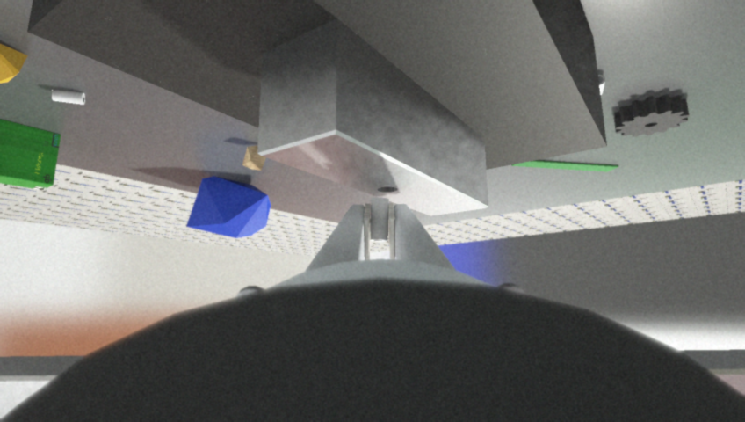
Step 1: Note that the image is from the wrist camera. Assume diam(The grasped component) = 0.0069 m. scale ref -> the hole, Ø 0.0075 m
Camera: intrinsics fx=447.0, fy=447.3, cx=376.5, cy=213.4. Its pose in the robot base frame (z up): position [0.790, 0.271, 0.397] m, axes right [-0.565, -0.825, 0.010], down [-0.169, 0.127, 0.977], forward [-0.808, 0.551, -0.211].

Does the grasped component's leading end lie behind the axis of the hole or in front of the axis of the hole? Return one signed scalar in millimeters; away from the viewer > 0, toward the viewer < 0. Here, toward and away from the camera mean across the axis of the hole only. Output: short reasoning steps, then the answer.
Tip at (380, 199), hole at (387, 189)
Gap along the axis ≈ 1.6 mm
Pushed straight in, it lands at (380, 195)
Its miss has a component of 5.4 px away from the viewer
Scale that way ≈ 0.68 px/mm
Offset = 5.4 / 0.68 = 7.9 mm
=> 7.9
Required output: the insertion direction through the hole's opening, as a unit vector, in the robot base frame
[0.00, 0.00, -1.00]
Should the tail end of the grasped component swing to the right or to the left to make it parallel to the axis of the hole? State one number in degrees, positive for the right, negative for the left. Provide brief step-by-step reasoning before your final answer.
Tip at (380, 199)
10 mm back along its center line: (379, 224)
If it were straight, that would be at (380, 224)
The difference has a component of 1.1 px to the left
At about 2.62 px/mm, that's 1.1 / 2.62 = 0.4 mm
Its tail end leans asin(0.4 / 10) = 2° that way, so its tip points to the right
=> 2
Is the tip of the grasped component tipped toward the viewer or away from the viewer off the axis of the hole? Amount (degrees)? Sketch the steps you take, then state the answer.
If it were straight, the grasped component would be seen about 76° from end-on
It's seen about 80° from end-on
Its tail end leans 80 - 76 = 4° away from the viewer, so its tip points toward the viewer
=> 4° toward
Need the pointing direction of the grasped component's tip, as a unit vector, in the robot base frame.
[0.03, -0.07, -1.00]
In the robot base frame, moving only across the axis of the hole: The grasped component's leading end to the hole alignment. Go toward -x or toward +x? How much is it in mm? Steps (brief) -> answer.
Move to the right ≈ 2.9 mm, along [-0.55, -0.84, 0.00]
Move away from the viewer ≈ -7.9 mm, along [-0.84, 0.55, 0.00]
x: 2.9 × -0.55 + -7.9 × -0.84 = 5.0 mm
=> 5.0 mm +x
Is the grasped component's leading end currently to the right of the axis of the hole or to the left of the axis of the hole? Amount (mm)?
2.9 mm left
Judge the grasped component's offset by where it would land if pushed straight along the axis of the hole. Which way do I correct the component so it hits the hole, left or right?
right
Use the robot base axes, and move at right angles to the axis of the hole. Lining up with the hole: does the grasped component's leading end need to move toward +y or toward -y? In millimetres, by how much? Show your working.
Move to the right ≈ 2.9 mm, along [-0.55, -0.84, 0.00]
Move away from the viewer ≈ -7.9 mm, along [-0.84, 0.55, 0.00]
y: 2.9 × -0.84 + -7.9 × 0.55 = -6.8 mm
=> 6.8 mm -y
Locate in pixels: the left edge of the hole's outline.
(377, 189)
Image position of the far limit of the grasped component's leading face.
(380, 200)
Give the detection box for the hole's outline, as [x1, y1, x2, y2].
[377, 186, 397, 192]
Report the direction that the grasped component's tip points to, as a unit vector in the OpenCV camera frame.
[0.03, -0.99, 0.14]
